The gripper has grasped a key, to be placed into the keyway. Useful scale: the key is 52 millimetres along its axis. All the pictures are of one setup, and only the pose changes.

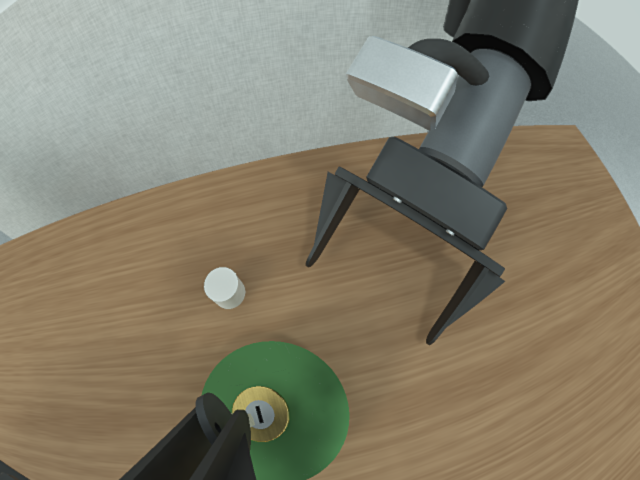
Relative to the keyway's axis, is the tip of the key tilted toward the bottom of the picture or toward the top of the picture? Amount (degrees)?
0°

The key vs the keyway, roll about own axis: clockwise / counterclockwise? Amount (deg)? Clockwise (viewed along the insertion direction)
16° counterclockwise

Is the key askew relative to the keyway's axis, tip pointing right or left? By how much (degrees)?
0°

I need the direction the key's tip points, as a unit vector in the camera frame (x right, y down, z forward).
[0.02, 0.44, 0.90]

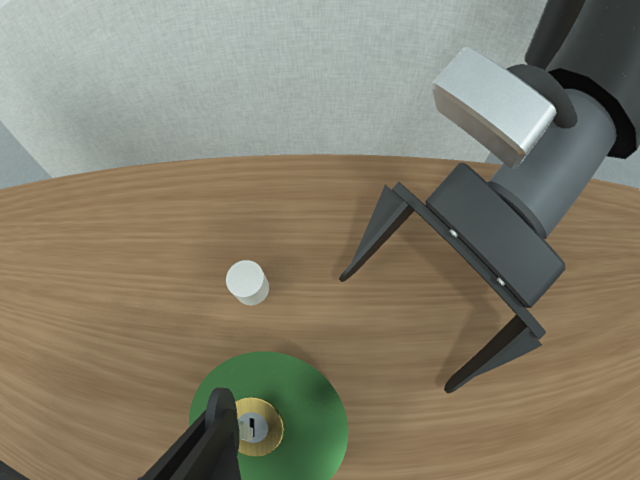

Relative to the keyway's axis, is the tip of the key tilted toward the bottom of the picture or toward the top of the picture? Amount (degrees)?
12° down

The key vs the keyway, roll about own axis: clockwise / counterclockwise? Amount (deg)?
2° counterclockwise

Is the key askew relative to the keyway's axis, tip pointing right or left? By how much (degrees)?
1° right

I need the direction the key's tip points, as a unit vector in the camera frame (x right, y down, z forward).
[0.03, 0.61, 0.79]

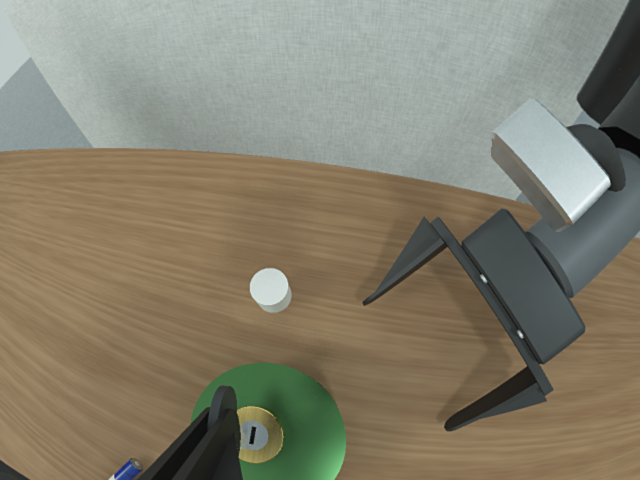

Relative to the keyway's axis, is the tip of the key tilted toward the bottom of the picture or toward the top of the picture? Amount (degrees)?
20° down

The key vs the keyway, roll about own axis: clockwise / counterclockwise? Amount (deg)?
7° counterclockwise

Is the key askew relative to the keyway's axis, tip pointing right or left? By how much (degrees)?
3° left

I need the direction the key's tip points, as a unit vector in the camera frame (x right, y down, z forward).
[-0.04, 0.71, 0.70]

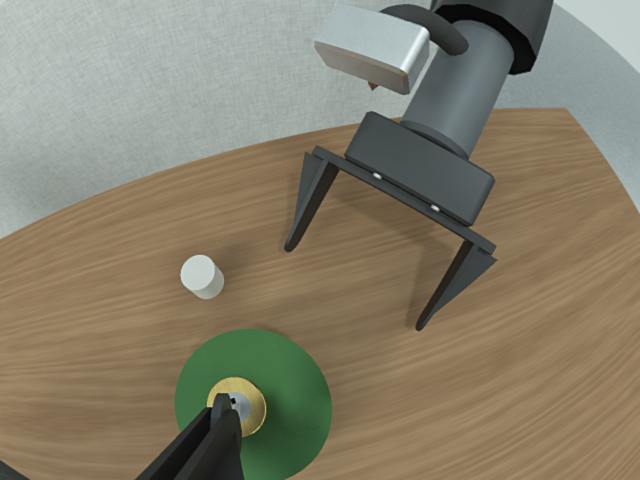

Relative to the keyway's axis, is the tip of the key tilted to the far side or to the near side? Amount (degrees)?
6° to the far side

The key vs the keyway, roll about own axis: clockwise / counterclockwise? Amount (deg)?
16° clockwise

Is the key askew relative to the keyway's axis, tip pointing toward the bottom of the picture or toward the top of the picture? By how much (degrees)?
10° up

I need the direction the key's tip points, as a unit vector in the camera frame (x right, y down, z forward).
[-0.12, 0.30, 0.95]
